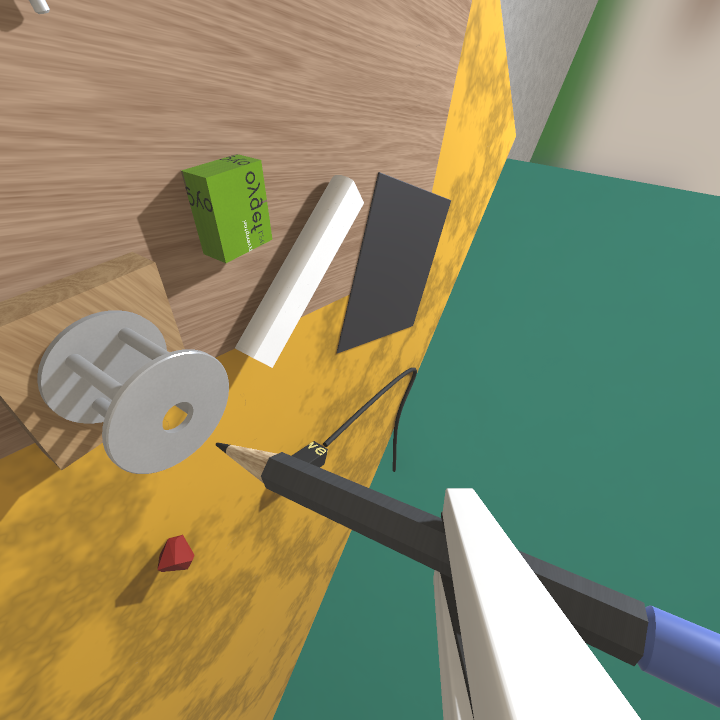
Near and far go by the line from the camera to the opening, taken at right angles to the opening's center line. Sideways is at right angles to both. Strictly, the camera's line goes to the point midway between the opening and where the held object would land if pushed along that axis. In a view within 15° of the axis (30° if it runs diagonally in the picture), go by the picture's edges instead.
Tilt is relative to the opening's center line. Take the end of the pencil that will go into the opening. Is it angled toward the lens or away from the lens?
Away from the lens
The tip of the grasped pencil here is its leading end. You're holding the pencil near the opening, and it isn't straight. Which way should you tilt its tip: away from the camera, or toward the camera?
toward
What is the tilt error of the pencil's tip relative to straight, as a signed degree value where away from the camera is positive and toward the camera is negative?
+7.7°
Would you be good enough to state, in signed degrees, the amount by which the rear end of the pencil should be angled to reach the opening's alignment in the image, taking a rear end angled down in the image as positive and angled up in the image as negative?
+7.4°
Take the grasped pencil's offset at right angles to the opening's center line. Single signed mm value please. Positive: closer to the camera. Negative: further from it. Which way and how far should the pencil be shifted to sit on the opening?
-3
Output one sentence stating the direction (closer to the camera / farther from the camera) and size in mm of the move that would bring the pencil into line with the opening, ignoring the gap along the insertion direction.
Move it 3 mm farther from the camera.
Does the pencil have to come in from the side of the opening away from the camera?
No
